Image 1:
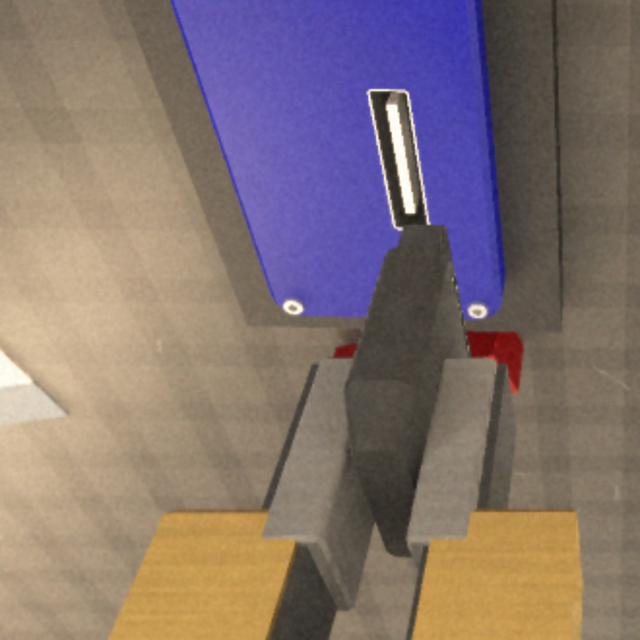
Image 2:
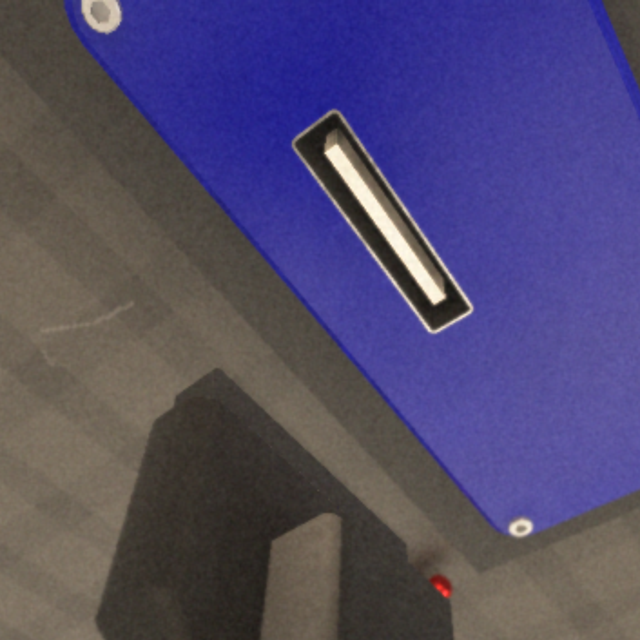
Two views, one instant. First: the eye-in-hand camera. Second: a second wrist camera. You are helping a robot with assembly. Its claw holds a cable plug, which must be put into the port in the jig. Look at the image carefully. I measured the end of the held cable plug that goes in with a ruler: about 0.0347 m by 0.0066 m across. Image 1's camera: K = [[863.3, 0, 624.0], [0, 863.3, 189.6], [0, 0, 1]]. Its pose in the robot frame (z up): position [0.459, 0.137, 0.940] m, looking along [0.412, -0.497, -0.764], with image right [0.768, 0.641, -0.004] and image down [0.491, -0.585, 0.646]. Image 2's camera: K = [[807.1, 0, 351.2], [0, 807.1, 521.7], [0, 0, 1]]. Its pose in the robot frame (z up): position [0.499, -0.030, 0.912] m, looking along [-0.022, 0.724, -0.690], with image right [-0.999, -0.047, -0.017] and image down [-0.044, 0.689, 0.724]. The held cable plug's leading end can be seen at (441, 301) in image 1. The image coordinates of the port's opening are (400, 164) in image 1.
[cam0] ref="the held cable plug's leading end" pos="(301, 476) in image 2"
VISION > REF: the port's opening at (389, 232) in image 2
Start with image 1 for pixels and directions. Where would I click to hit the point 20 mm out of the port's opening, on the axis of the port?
(378, 232)
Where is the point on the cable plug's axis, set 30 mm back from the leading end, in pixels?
(405, 463)
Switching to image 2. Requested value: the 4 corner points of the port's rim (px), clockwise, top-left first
(292, 143), (335, 110), (471, 309), (432, 332)
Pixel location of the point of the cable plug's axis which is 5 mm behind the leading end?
(299, 506)
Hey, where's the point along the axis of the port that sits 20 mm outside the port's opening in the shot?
(391, 309)
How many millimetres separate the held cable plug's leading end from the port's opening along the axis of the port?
39 mm
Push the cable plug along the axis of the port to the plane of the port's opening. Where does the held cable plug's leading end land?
(317, 299)
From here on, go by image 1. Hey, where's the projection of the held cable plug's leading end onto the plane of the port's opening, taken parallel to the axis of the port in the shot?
(473, 155)
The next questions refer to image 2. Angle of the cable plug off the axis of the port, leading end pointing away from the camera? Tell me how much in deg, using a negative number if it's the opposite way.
0
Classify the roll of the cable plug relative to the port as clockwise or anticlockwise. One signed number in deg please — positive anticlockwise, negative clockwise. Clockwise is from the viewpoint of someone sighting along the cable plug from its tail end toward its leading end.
2
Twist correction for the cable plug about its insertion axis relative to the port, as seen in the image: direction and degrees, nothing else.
clockwise 2°
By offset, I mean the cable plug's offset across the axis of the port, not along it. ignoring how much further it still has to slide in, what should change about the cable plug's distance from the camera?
make it closer
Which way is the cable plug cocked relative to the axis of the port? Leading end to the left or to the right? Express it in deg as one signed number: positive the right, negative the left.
0
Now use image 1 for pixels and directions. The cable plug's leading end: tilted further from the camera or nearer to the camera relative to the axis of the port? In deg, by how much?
0°
